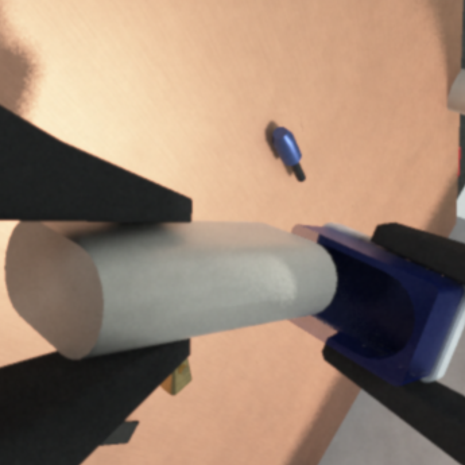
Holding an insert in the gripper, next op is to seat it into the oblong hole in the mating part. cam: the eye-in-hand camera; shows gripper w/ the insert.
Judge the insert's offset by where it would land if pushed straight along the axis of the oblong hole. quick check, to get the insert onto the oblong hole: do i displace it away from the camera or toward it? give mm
toward the camera, 19.5 mm
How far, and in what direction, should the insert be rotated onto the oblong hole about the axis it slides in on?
4 degrees clockwise
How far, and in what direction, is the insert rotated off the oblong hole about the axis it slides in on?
4 degrees counterclockwise
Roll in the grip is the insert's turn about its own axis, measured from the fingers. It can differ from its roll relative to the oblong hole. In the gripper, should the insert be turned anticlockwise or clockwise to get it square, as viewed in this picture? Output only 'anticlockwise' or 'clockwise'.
anticlockwise
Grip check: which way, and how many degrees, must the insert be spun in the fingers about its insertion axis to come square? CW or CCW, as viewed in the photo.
CCW 16°
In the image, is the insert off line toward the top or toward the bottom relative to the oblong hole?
Toward the top
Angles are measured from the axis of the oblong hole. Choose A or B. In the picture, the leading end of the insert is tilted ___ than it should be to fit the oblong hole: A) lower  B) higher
B
